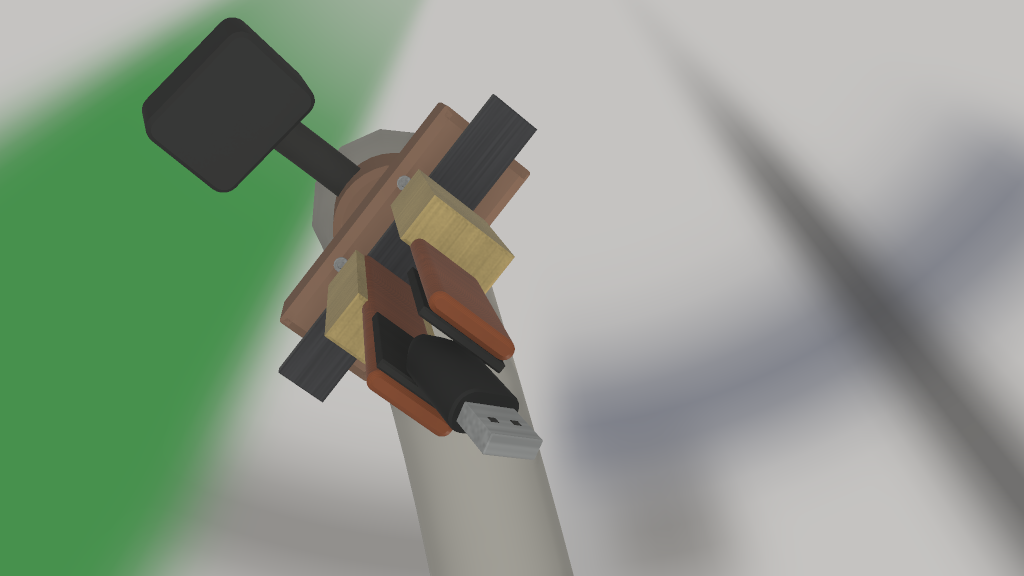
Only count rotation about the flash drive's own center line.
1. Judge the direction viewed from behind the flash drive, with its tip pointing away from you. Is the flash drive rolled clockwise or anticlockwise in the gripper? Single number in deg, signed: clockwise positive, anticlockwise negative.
18
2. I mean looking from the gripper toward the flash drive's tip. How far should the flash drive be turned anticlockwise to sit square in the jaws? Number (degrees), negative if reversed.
18
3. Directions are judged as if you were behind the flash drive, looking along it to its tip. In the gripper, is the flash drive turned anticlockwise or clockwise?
Clockwise
